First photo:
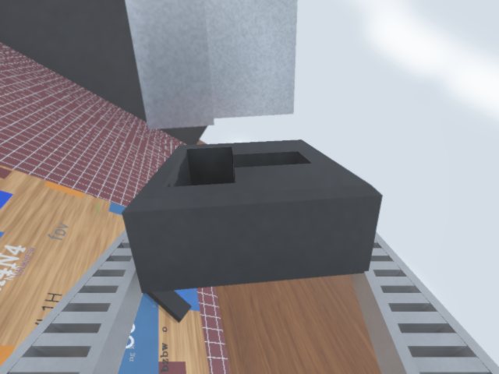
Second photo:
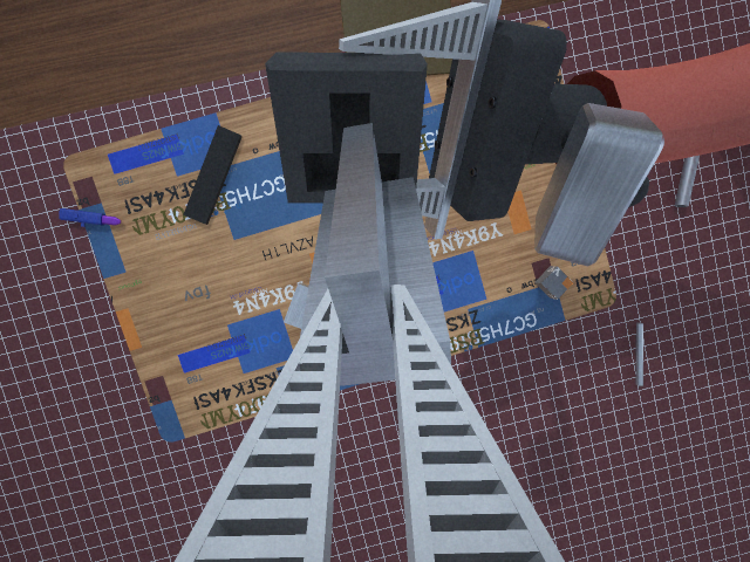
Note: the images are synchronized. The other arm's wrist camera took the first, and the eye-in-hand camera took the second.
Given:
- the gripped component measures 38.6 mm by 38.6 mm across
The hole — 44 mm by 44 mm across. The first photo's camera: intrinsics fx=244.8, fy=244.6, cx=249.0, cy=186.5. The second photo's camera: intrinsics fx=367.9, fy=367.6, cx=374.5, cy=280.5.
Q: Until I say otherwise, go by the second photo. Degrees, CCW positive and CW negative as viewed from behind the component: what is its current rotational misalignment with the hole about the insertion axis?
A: 10°

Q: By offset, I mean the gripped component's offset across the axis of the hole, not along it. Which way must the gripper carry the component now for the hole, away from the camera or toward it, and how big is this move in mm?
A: Toward the camera, 4 mm.

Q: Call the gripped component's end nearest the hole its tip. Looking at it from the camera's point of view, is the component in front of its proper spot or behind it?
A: behind
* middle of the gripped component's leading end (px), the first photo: [225, 116]
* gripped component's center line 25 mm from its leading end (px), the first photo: [218, 15]
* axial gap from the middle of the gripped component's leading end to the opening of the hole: 0.016 m
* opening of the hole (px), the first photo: [241, 160]
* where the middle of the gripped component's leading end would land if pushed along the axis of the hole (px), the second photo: [366, 157]
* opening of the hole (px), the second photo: [351, 147]
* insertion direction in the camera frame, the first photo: [0.03, 0.93, 0.37]
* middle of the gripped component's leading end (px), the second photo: [366, 171]

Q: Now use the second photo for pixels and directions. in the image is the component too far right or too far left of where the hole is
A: too far right

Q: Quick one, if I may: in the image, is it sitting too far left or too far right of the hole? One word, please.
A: right
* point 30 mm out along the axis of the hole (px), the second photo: [349, 176]
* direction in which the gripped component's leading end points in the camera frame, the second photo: [-0.02, -0.65, 0.76]
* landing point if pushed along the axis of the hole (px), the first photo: [228, 166]
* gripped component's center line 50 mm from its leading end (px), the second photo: [367, 239]

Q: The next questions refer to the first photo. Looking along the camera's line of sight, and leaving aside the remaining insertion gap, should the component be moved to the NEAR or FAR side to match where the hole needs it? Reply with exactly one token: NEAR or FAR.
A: FAR

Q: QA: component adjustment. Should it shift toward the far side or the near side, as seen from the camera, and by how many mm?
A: Far side, 7 mm

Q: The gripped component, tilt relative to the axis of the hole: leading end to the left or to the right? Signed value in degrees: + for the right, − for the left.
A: 0
